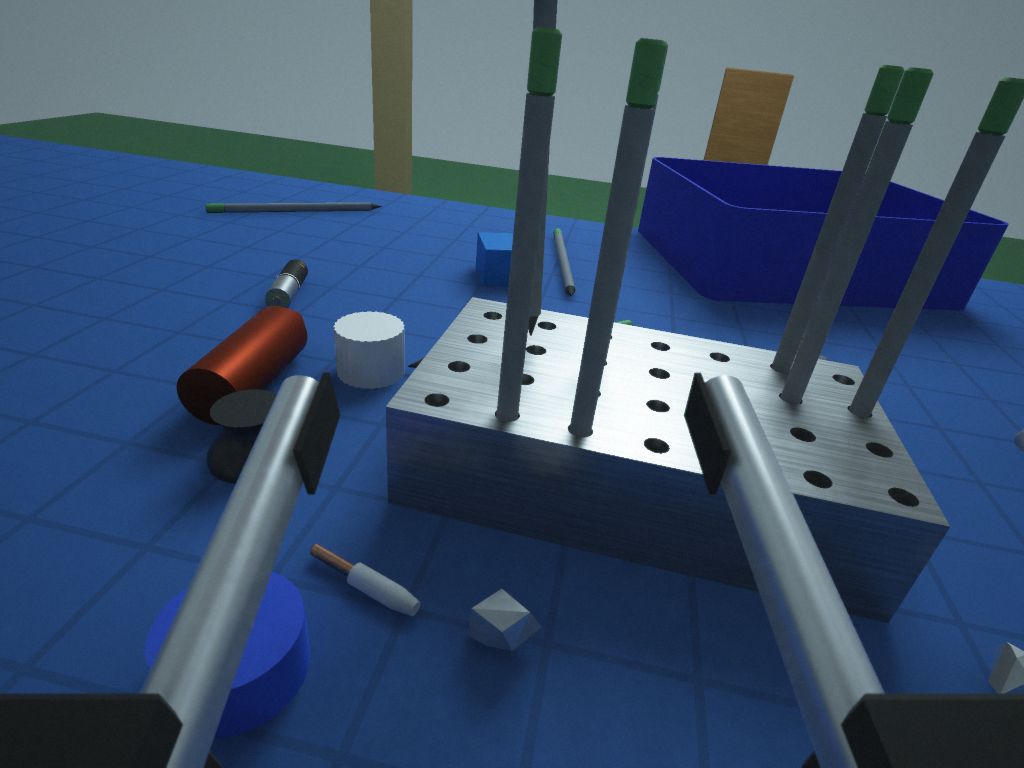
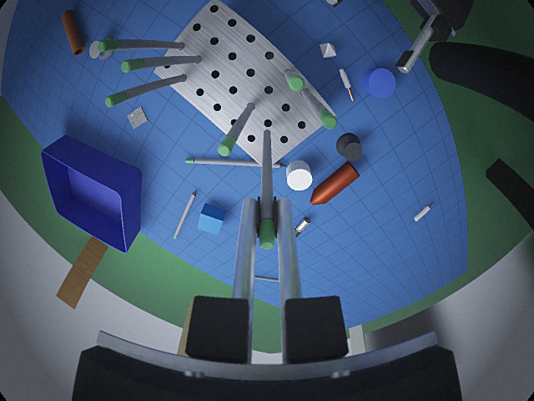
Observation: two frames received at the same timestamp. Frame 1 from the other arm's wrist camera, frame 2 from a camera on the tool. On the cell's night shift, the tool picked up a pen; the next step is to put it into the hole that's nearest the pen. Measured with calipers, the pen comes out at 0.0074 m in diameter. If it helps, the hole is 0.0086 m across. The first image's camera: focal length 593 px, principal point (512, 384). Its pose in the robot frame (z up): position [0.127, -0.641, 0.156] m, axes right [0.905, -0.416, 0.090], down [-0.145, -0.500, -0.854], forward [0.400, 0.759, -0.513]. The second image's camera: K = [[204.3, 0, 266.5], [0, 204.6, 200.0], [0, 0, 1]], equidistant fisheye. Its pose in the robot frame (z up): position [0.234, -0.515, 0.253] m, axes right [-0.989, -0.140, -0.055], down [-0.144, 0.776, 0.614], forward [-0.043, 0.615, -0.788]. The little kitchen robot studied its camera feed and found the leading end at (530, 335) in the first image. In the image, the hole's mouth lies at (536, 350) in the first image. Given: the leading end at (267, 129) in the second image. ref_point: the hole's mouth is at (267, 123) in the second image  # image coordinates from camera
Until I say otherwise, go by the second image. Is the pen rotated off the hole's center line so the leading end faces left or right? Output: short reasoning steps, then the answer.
Leading end at (267, 129)
50 mm back along its center line: (267, 150)
If it were straight, that would be at (263, 148)
The difference has a component of 3.7 px right
At about 1.21 px/mm, that's 3.7 / 1.21 = 3.1 mm
Its rear end leans asin(3.1 / 50) = 4° that way, so its leading end points left
Answer: left
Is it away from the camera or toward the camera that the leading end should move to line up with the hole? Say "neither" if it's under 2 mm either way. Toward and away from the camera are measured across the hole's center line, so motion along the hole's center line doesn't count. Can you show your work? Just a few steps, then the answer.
The second image: leading end at (267, 129), hole at (267, 123)
The first image: leading end at (530, 335), hole at (536, 350)
Let g be the gap along the axis, d the offset away from the second image's camera, and s the offset to the right in the second image
s ≈ 0.2 mm
In the second image it looks 6.8 mm out along the axis: 0.28 g + 0.96 d = 6.8
In the first image it looks 5.8 mm out along the axis: 0.89 g + 0.4 d - 0.22 s = 5.8
Solving: g = 3.9 mm, d = 5.9 mm
Answer: toward
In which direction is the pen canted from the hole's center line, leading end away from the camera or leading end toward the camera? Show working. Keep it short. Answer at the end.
Leading end at (267, 129)
50 mm back along its center line: (267, 150)
If it were straight, that would be at (263, 148)
The difference has a component of 1.6 px away from the camera
At about 1.1 px/mm, that's 1.6 / 1.1 = 1.5 mm
Its rear end leans asin(1.5 / 50) = 2° that way, so its leading end points toward the camera
Answer: toward
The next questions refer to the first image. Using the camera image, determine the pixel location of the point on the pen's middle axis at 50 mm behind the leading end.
(536, 214)
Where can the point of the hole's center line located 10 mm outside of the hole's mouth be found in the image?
(538, 328)
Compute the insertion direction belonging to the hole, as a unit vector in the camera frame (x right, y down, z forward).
[-0.09, 0.85, 0.51]
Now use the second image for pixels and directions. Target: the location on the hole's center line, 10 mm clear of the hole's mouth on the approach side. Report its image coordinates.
(267, 126)
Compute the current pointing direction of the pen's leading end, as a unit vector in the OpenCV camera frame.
[0.00, -0.64, 0.76]
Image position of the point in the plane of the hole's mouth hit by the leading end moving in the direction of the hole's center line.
(267, 128)
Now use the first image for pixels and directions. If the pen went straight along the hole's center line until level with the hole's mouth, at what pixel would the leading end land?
(529, 343)
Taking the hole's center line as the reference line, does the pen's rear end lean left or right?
left
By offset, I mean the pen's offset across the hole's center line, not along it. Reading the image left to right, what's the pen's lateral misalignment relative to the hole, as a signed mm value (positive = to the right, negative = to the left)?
-2.9 mm
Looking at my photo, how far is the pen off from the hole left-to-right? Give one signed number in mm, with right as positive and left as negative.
-2.9 mm
